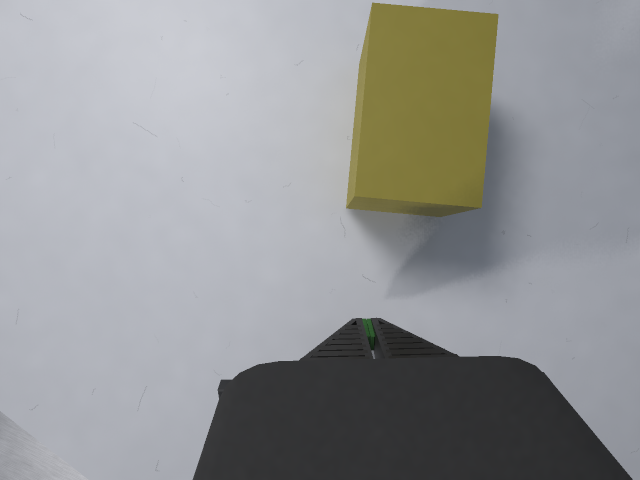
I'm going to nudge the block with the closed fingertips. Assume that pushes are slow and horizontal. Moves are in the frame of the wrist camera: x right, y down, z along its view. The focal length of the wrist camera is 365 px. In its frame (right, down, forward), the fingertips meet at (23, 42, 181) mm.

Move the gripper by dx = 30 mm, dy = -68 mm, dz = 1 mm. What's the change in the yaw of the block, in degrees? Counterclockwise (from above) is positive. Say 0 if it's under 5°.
11
